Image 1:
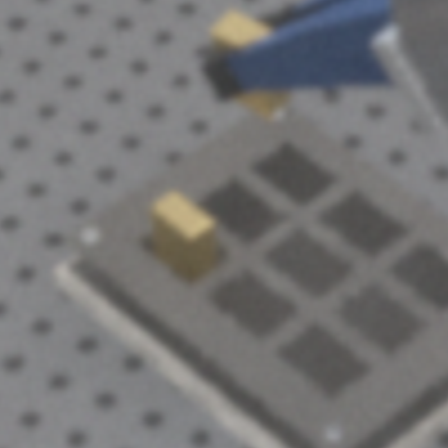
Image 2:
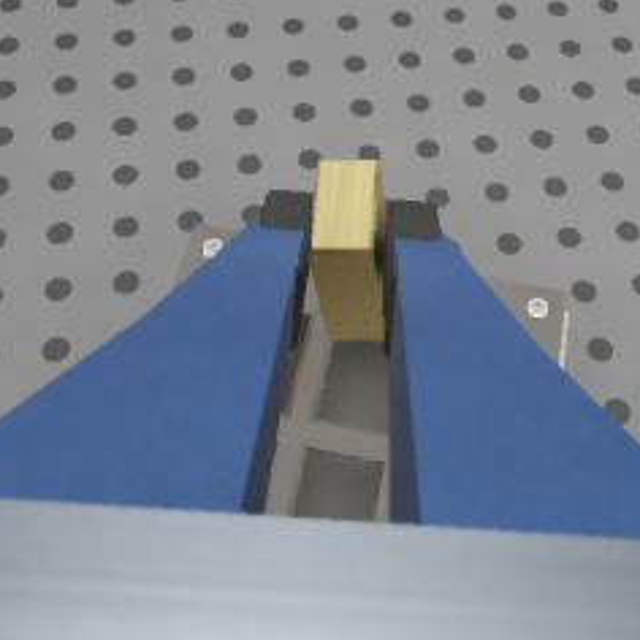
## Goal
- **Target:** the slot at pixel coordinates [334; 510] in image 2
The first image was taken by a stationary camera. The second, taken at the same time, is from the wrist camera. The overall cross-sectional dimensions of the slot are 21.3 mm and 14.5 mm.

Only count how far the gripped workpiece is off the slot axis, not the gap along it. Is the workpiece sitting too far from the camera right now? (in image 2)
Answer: Yes
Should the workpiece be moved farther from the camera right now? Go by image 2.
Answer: No
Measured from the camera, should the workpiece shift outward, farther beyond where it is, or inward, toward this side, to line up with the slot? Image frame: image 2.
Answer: Inward
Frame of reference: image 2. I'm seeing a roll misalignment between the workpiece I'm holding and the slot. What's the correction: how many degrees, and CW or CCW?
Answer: 7.6° CW
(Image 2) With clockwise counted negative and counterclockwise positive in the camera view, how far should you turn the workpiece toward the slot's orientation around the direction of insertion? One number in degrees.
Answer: -7.6°
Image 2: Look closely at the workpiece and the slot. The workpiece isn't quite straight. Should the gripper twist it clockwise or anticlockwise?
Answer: clockwise
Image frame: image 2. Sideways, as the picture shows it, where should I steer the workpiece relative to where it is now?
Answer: Further left
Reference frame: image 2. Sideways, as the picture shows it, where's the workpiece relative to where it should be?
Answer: Too far right
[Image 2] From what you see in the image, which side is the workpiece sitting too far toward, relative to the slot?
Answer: The right
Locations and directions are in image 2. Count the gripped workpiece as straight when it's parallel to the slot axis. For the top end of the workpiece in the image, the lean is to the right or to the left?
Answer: left
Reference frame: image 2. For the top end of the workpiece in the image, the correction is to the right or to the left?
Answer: right
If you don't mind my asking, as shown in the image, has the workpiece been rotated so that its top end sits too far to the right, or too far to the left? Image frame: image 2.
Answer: Its top end sits 7.1° too far to the left.
